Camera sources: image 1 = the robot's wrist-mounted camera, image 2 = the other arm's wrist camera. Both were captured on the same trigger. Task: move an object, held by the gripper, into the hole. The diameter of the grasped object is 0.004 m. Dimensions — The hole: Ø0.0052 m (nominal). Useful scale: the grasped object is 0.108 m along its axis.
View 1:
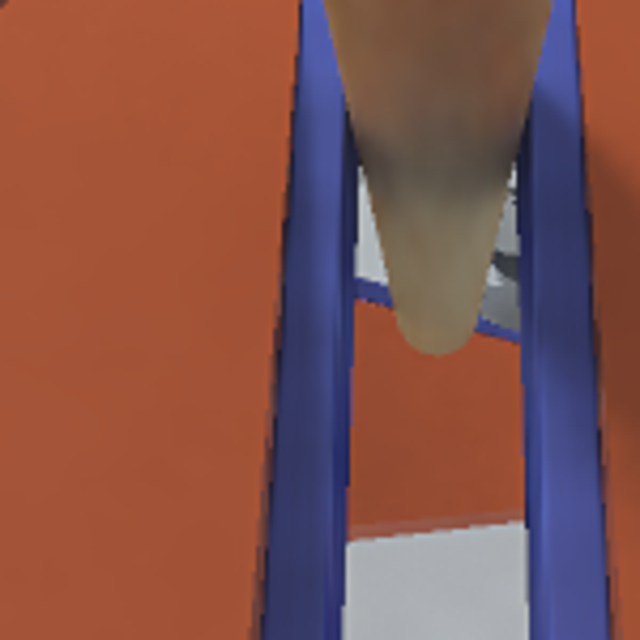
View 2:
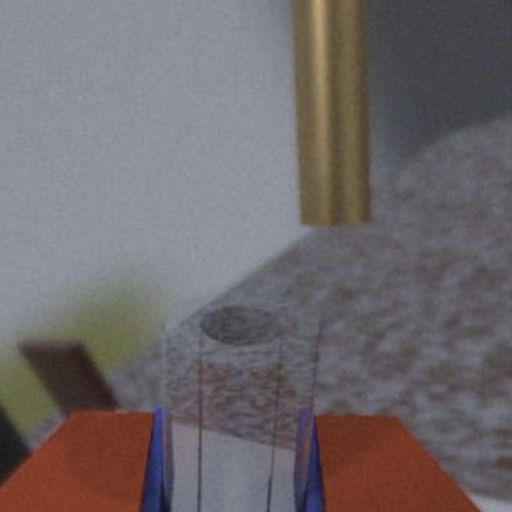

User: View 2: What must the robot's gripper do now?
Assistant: Tilt the object's back end 7° right and 17° closer to the camera, pivoting on its tip. Move the object 5.1 mm left and 1.0 mm farther from the camera. Then guide it straight in.
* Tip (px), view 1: (437, 313)
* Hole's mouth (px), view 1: (530, 233)
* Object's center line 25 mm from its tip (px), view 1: (437, 272)
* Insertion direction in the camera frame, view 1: [0.31, 0.24, 0.92]
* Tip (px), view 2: (335, 222)
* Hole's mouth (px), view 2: (242, 325)
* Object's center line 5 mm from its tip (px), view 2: (332, 131)
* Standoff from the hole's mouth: 7.6 mm
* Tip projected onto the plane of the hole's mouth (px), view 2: (323, 338)
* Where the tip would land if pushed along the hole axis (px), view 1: (482, 321)
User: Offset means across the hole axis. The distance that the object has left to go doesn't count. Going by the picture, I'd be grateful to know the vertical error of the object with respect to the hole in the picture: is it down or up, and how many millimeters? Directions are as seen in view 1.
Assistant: Down, 4.9 mm
